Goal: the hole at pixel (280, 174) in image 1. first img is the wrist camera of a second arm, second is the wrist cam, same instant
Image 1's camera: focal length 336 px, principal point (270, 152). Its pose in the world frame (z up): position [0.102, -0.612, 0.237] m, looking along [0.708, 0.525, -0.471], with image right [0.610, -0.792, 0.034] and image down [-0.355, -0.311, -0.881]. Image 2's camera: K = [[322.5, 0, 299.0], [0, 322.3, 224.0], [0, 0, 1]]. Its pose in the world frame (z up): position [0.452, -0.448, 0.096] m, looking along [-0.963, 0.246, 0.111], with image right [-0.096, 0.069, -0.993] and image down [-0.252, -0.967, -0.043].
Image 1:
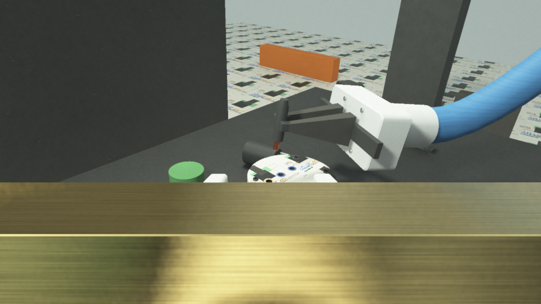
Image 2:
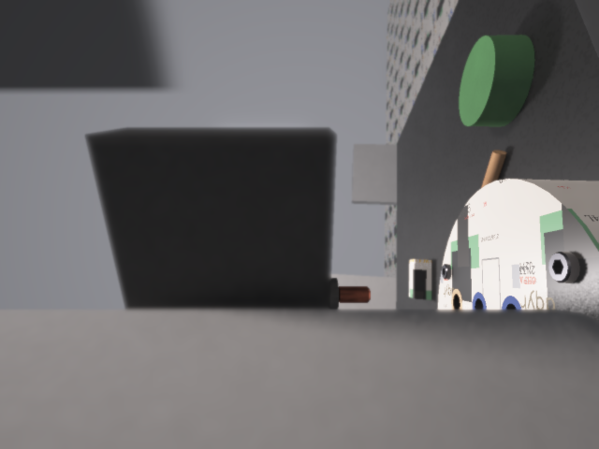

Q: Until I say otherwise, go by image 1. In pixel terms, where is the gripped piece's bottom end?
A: (275, 149)
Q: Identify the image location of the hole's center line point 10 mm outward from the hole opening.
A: (281, 166)
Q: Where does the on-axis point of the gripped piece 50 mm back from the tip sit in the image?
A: (284, 101)
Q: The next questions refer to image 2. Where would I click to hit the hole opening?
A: (479, 308)
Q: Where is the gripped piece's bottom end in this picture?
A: (369, 294)
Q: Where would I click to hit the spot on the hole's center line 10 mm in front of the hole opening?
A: (444, 306)
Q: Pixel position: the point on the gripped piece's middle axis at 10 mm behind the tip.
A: (339, 294)
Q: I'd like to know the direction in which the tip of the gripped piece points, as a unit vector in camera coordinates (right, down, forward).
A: [1.00, 0.00, 0.00]
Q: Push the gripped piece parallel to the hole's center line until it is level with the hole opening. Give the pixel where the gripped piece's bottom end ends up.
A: (467, 300)
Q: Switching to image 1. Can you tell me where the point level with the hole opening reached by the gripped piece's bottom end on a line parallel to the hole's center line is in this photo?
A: (274, 177)
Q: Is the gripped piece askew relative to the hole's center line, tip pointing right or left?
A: left
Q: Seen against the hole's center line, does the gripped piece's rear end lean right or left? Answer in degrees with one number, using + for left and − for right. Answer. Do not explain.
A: -6
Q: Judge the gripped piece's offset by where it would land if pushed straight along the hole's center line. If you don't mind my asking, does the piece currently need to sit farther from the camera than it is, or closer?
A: farther
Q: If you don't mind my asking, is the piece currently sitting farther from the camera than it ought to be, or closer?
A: closer
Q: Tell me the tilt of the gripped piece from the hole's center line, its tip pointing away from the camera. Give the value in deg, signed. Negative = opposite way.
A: -2
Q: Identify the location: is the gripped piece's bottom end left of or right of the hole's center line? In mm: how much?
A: left, 6.6 mm
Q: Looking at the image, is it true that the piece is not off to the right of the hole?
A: Yes
